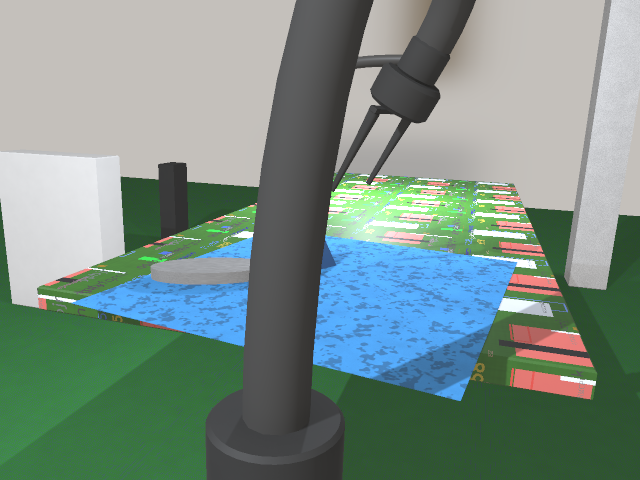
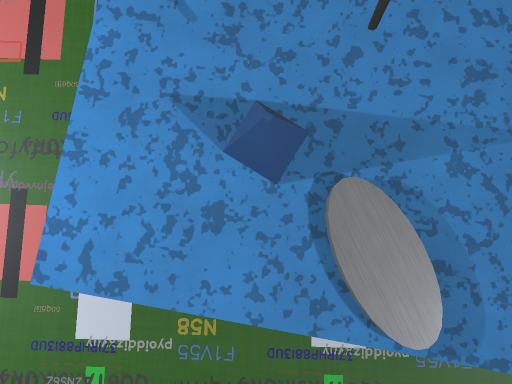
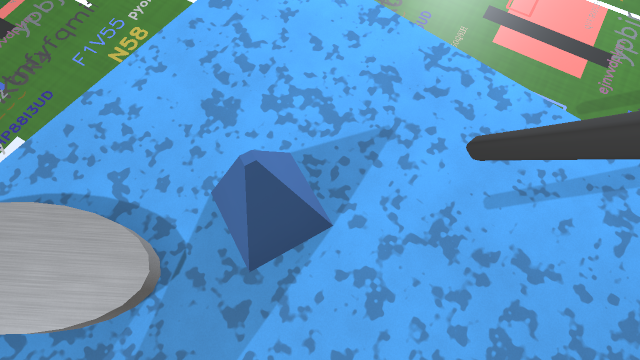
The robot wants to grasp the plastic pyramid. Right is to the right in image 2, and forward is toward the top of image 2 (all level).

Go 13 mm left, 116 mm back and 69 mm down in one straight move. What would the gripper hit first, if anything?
Nothing
